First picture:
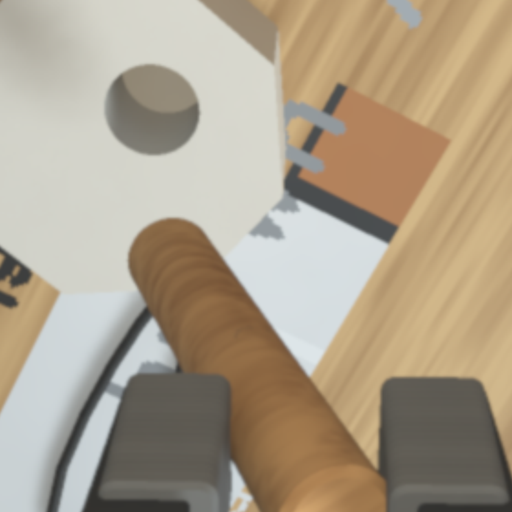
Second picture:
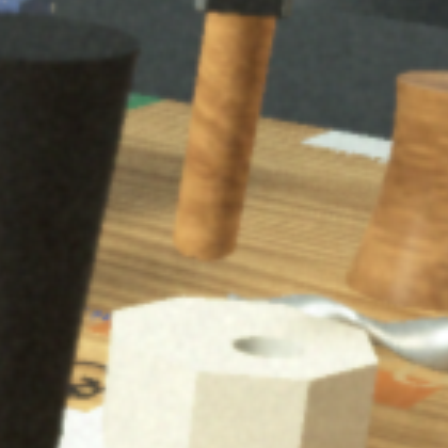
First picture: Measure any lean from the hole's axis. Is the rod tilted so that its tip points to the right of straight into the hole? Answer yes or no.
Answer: no

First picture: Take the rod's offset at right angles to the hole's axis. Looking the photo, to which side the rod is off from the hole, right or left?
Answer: Right

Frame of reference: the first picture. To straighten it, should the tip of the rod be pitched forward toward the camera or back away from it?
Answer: The tip should be pitched forward toward the camera.

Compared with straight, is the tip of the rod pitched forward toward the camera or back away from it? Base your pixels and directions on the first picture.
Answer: The tip is pitched back away from the camera.

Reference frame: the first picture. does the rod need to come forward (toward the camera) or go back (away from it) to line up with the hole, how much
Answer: forward, 12.1 mm

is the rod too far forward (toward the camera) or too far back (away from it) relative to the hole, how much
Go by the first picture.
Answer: too far back, 12.1 mm
